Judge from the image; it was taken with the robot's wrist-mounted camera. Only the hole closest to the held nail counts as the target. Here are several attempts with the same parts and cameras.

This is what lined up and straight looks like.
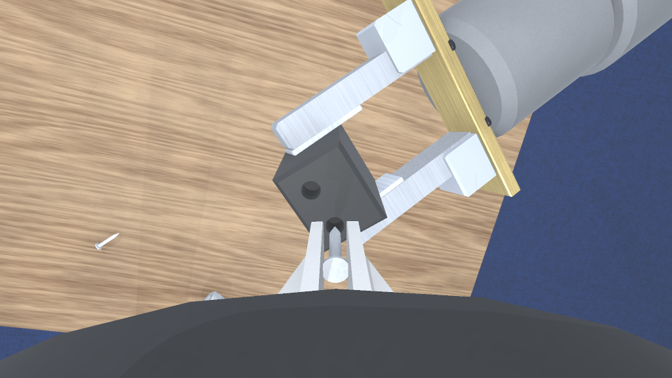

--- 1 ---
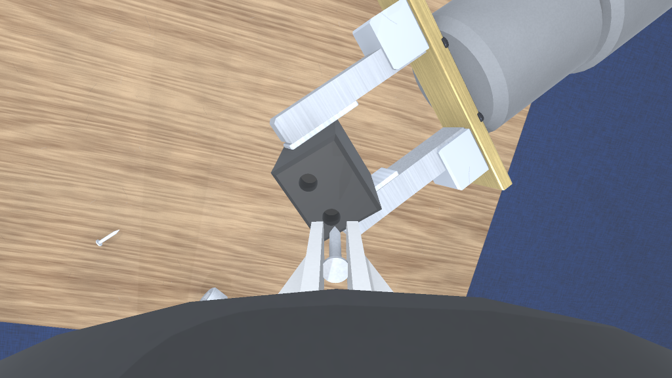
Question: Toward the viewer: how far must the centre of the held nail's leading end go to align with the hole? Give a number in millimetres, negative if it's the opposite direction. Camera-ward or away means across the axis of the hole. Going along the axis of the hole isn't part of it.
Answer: 1
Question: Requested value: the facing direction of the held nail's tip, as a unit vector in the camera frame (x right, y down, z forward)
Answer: [-0.01, -0.34, 0.94]
